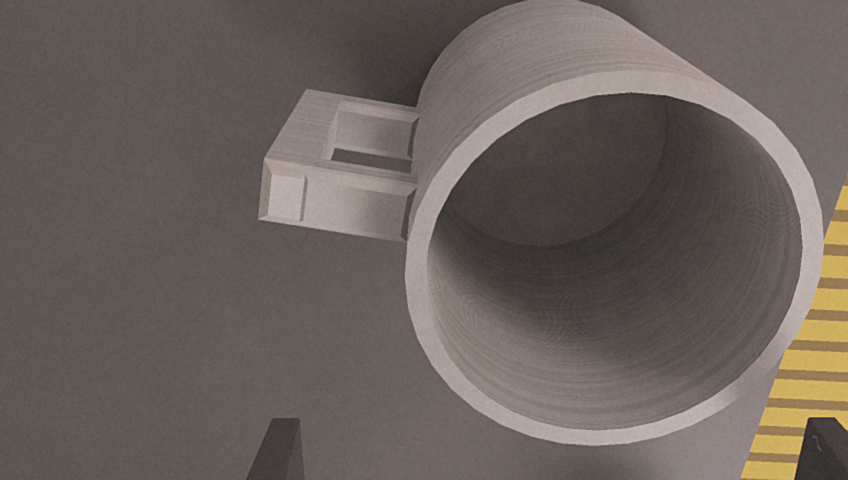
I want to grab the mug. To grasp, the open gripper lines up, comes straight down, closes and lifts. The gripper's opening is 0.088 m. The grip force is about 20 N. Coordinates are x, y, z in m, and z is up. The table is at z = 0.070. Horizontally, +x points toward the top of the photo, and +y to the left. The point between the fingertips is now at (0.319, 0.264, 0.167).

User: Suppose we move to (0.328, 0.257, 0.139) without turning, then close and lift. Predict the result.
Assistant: It's held firmly, and lifts cleanly.

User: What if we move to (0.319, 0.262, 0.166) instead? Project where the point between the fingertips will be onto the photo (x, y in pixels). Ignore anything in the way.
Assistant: (561, 457)

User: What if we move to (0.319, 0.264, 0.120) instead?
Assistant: (521, 328)

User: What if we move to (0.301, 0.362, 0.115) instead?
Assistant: (121, 381)
